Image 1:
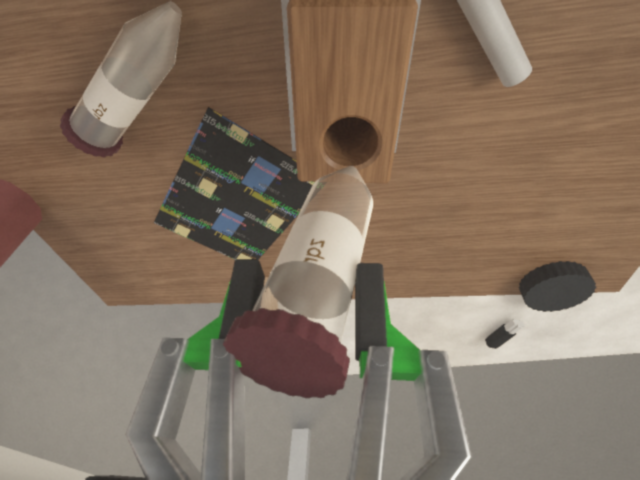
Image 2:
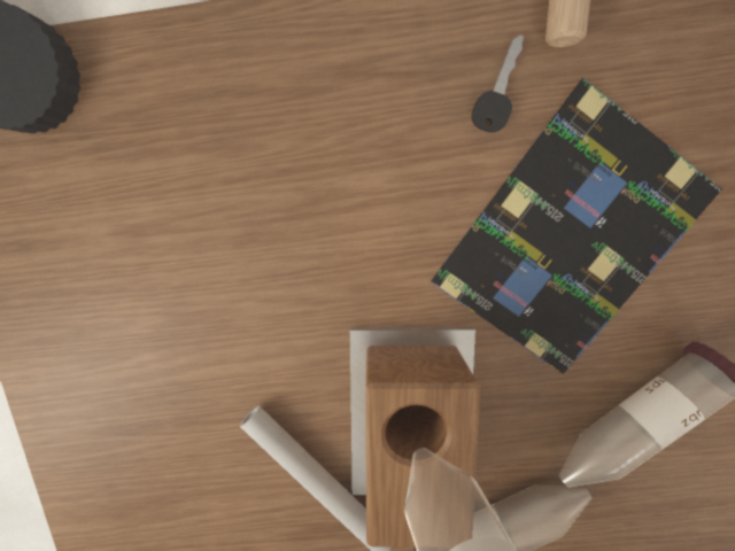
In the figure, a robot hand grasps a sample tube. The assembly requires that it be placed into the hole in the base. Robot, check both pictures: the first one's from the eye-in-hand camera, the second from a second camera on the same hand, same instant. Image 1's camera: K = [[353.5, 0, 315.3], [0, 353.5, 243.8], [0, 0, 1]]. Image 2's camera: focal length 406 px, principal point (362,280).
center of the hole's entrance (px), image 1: (350,145)
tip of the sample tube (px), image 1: (350,172)
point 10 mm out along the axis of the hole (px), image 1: (350,155)
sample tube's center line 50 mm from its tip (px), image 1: (327,238)
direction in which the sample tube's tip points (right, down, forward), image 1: [0.25, -0.65, 0.72]
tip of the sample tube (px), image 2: (421,455)
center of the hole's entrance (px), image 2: (416,435)
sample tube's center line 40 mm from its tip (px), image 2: (459,539)
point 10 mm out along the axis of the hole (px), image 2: (419,448)
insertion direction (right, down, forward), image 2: [0.02, -0.20, 0.98]
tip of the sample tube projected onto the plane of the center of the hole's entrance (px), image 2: (415,428)
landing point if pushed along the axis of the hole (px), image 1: (350,150)
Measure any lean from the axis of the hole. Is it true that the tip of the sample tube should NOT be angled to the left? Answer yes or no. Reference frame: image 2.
yes
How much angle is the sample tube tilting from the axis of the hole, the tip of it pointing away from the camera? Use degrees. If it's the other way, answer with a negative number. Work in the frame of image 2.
-6
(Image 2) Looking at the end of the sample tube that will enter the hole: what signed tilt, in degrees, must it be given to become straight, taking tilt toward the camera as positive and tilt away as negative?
-6°
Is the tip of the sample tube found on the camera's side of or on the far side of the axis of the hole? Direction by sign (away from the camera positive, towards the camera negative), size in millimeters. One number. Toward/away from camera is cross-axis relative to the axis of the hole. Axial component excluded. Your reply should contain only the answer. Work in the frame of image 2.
-3
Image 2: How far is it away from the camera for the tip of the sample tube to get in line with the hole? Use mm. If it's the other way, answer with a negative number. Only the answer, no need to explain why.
3
